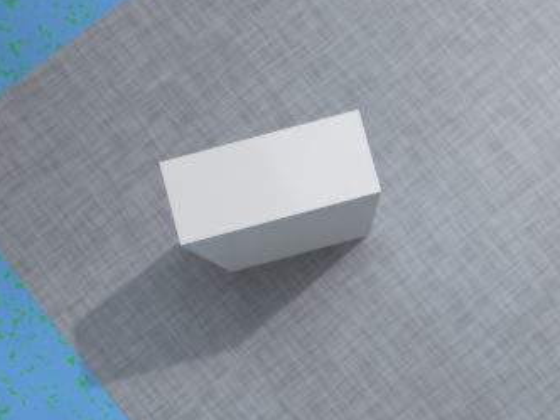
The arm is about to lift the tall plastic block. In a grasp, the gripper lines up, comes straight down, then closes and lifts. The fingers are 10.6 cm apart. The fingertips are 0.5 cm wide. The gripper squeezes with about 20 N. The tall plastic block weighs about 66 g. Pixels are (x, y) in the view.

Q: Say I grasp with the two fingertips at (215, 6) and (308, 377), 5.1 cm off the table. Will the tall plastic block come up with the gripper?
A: Yes
